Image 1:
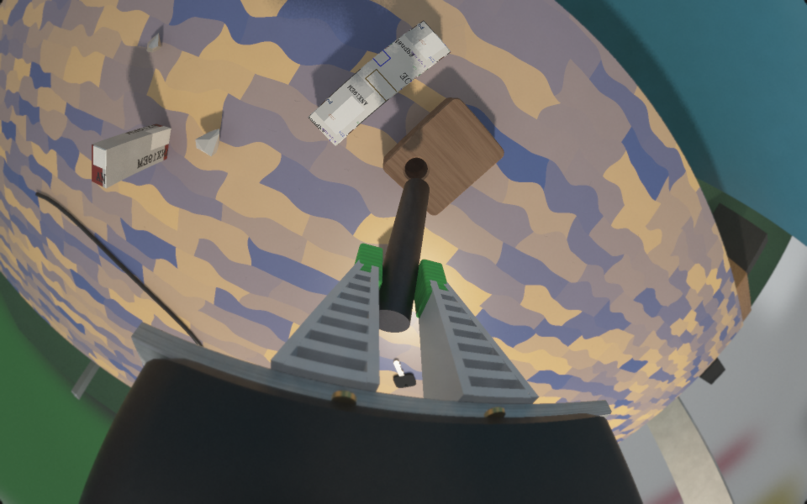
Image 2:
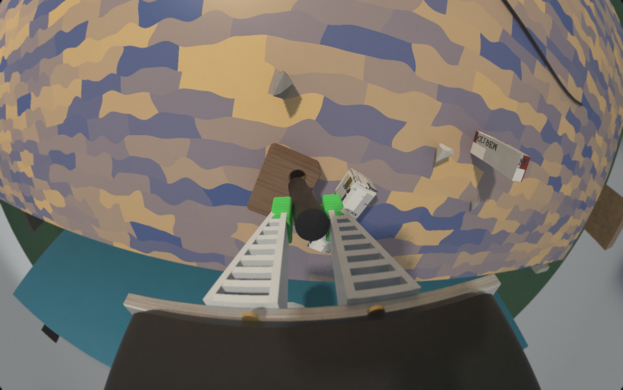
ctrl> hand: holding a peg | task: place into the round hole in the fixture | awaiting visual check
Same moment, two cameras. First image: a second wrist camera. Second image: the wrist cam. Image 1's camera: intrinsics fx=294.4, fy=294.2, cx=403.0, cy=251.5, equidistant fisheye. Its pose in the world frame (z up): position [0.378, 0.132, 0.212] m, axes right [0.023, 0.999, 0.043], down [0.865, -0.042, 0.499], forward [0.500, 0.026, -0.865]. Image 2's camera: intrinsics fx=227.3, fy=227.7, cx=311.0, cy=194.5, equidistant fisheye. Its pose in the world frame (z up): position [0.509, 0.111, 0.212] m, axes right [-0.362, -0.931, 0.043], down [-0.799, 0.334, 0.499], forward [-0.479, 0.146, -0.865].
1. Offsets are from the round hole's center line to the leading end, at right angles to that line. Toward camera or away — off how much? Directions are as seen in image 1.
4.5 mm away from the camera.
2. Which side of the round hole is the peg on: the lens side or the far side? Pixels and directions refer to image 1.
the far side
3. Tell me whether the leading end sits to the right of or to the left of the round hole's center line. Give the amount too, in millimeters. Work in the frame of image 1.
left, 3.5 mm
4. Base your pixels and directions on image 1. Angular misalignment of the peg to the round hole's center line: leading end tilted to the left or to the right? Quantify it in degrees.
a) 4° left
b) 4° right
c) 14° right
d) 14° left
c
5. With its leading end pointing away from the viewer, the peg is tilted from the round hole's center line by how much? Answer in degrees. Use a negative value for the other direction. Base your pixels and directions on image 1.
-10
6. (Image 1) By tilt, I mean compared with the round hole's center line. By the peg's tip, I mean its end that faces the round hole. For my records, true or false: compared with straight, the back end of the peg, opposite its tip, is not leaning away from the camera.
False
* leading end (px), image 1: (416, 189)
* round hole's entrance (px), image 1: (416, 169)
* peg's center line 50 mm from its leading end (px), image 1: (404, 248)
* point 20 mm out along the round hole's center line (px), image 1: (419, 177)
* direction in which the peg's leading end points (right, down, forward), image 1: [0.14, -0.69, 0.71]
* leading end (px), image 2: (297, 186)
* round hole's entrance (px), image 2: (297, 178)
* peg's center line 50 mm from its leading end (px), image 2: (303, 202)
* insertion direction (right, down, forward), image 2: [-0.04, -0.50, 0.87]
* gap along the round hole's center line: 27.0 mm
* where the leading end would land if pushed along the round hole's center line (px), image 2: (297, 172)
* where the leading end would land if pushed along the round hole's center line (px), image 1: (413, 177)
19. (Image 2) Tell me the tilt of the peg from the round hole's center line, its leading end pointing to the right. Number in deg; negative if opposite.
-4
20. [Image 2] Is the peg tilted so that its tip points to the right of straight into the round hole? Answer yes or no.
no
